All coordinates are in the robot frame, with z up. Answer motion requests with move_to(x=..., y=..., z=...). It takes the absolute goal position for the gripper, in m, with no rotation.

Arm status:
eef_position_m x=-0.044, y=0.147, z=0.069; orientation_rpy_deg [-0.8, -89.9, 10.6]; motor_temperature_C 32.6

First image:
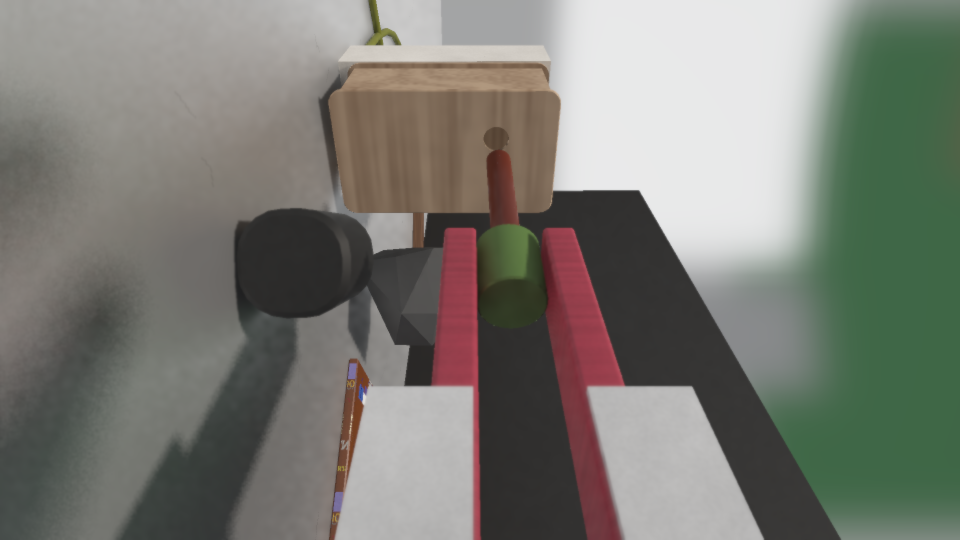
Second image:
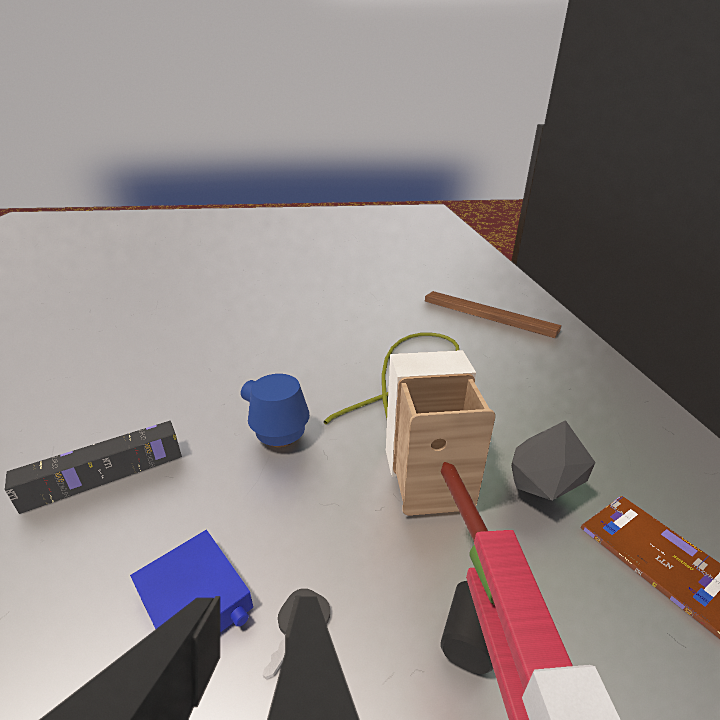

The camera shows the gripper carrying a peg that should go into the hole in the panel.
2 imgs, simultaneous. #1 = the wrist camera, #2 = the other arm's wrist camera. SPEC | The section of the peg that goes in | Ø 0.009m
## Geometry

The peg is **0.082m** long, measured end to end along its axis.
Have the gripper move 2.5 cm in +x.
move_to(x=-0.019, y=0.147, z=0.069)
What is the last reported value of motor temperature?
32.6 C
